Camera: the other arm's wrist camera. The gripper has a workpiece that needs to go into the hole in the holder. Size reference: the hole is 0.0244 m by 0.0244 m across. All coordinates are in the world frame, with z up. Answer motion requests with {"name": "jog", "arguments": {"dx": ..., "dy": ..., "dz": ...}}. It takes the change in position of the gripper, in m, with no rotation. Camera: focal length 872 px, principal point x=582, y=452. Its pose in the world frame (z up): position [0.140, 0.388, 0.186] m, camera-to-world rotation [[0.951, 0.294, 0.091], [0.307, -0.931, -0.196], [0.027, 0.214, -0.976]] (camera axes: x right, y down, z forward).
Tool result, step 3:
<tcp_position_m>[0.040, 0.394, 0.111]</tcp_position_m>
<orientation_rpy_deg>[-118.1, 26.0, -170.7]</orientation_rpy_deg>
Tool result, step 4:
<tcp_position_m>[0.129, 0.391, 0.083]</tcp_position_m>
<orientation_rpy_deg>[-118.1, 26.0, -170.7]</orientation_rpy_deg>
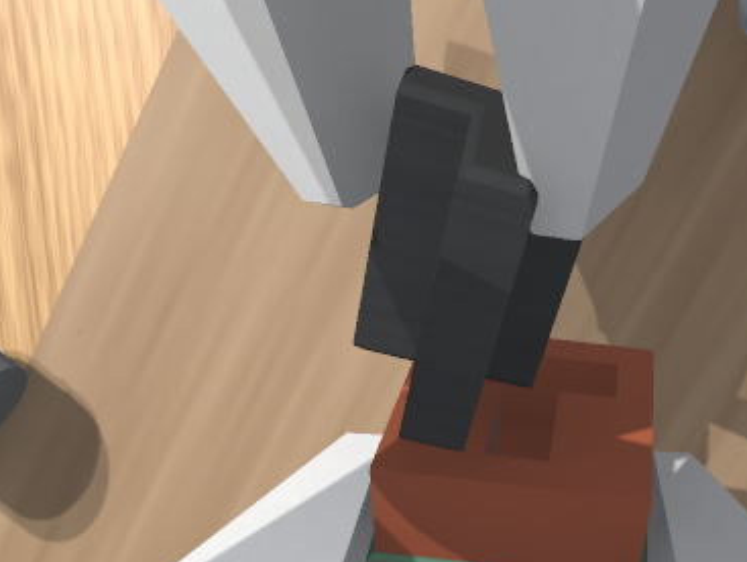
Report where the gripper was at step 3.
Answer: [0.040, 0.394, 0.111]
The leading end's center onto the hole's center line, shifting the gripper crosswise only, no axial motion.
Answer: {"name": "jog", "arguments": {"dx": 0.010, "dy": 0.005, "dz": -0.005}}
